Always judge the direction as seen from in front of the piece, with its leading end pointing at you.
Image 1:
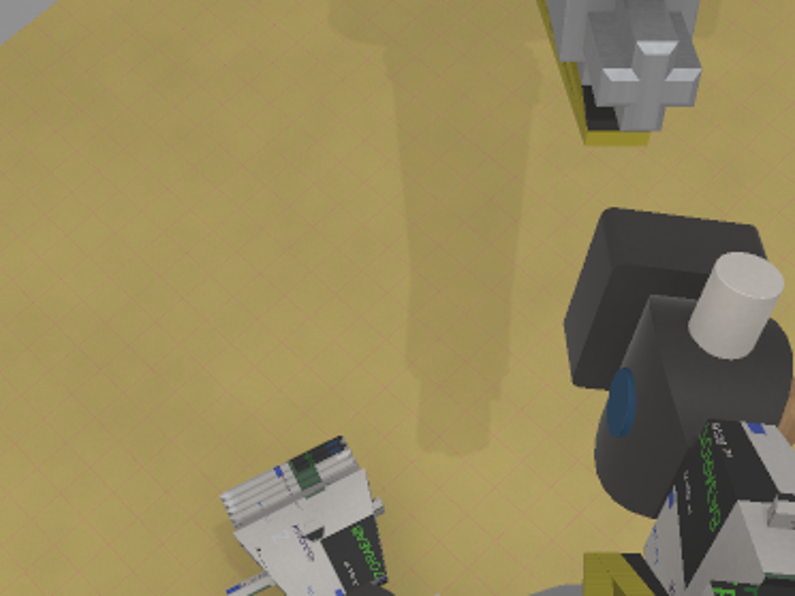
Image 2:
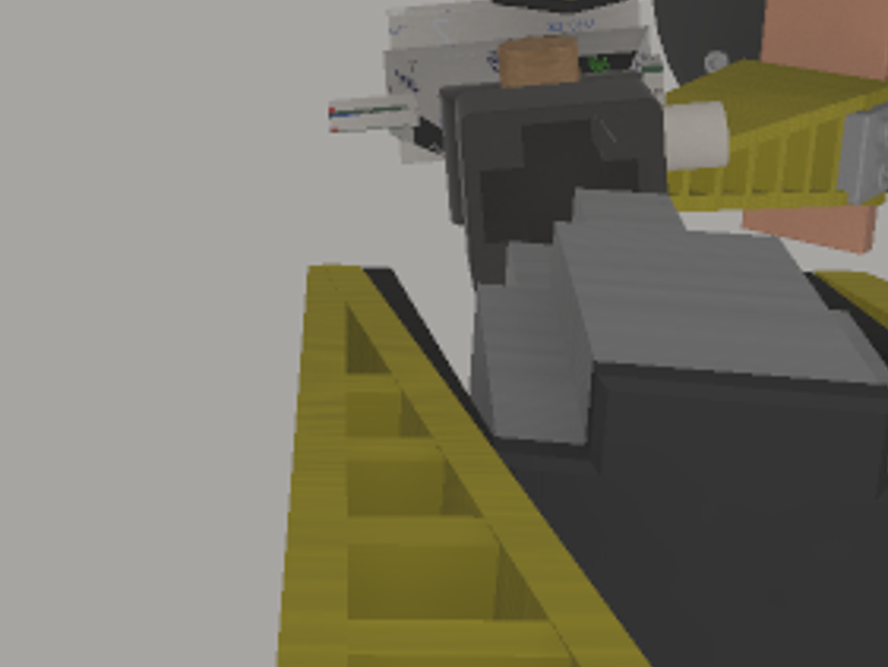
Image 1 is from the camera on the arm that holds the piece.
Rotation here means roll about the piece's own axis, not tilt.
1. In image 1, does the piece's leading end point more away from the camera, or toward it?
away
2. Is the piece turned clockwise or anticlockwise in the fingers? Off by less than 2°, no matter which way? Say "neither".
anticlockwise
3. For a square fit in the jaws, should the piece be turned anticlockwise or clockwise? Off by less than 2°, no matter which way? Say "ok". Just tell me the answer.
clockwise
